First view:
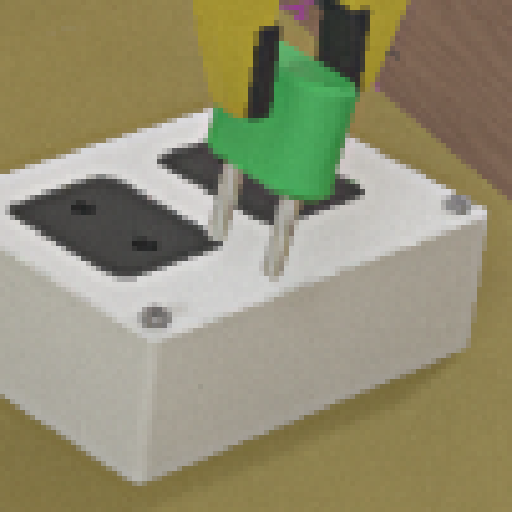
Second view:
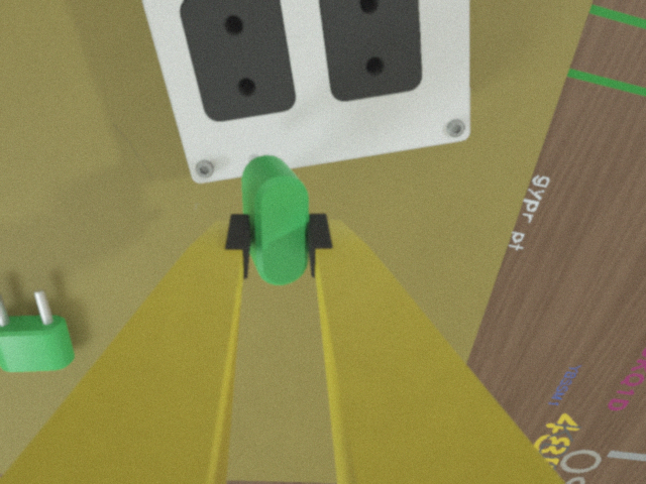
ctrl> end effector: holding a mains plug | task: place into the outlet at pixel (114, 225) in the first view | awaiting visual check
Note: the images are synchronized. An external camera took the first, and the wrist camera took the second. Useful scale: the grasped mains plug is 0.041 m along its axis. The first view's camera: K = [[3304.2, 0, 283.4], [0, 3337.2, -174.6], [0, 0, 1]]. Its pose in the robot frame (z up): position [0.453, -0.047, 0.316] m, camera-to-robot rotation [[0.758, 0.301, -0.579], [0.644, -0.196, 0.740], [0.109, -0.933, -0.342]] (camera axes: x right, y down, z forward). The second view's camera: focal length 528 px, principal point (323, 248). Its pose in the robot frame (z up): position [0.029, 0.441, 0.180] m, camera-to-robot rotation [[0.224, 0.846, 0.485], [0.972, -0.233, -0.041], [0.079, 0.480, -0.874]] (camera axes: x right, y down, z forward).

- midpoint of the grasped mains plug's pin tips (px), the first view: (242, 256)
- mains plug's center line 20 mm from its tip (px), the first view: (268, 161)
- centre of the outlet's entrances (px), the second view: (240, 57)
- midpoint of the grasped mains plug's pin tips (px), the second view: (255, 186)
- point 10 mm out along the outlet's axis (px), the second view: (238, 62)
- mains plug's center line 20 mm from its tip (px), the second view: (267, 207)
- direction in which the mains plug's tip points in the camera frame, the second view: [-0.30, -0.42, 0.86]
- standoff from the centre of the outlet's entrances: 12 mm
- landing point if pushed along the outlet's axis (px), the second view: (256, 174)
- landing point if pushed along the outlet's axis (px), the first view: (236, 308)

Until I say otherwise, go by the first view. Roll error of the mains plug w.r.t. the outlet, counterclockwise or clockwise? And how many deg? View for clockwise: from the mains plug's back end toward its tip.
10° clockwise

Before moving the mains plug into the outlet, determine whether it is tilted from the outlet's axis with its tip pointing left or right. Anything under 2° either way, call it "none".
left

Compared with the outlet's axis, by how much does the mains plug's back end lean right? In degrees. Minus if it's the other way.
9

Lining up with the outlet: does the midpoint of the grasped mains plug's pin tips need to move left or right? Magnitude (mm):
27 mm left

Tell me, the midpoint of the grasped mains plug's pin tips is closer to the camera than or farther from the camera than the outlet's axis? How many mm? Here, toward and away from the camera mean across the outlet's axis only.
30 mm closer

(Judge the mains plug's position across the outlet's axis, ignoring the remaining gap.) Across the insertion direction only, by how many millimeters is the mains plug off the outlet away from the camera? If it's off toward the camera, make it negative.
-30 mm

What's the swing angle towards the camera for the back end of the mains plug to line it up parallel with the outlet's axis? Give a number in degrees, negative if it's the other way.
10

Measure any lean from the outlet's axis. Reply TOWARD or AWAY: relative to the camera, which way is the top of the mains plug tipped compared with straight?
AWAY
